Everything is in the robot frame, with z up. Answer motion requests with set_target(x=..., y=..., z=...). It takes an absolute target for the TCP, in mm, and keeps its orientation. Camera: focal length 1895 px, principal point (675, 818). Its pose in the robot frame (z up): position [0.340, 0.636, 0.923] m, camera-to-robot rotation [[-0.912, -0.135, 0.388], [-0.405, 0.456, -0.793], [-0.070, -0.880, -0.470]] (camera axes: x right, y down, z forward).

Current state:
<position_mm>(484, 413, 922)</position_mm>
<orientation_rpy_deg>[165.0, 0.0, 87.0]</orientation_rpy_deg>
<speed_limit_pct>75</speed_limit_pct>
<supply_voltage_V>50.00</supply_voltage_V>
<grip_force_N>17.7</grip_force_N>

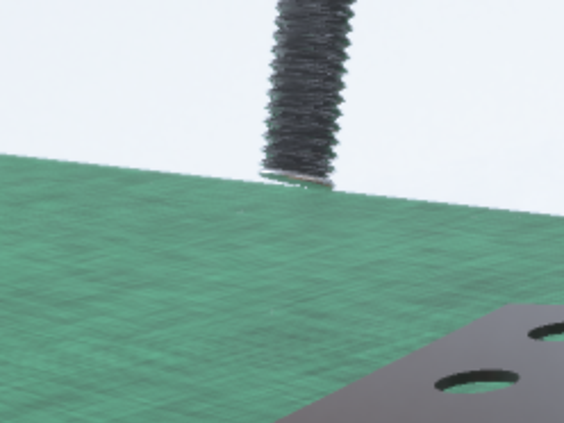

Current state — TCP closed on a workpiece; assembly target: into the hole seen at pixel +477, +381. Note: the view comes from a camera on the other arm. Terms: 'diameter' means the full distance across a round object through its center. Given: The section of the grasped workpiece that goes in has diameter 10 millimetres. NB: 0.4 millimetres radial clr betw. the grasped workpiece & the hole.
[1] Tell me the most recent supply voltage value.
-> 50.00 V

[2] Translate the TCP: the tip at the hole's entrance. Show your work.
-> Now at (484, 413, 922)
Move by (-24, 2, -24)
x: 484 - 24 = 460
y: 413 + 2 = 415
z: 922 - 24 = 898
Answer: set_target(x=460, y=415, z=898)
